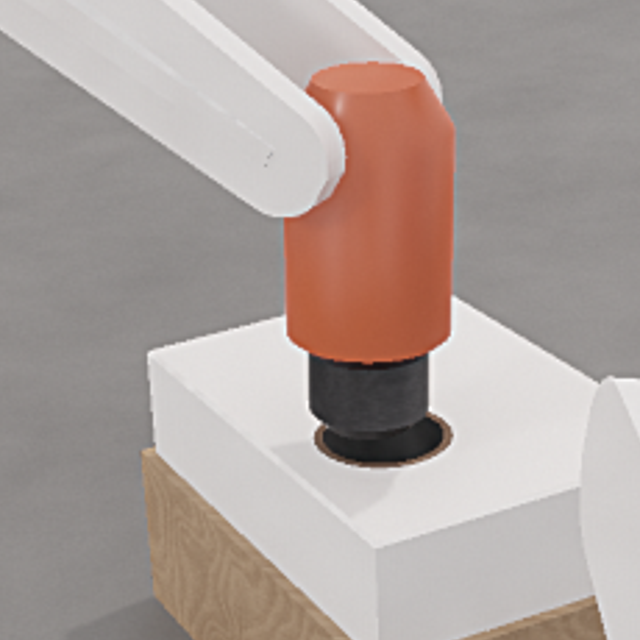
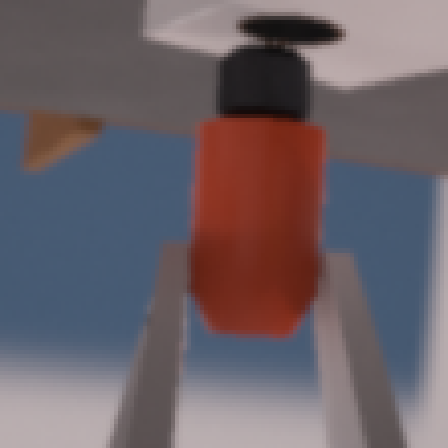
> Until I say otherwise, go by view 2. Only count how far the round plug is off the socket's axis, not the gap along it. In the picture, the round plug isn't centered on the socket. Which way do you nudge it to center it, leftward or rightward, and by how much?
Rightward, 4.2 mm
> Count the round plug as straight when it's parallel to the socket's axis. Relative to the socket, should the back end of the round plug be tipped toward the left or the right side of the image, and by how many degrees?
Toward the left side, 2 degrees
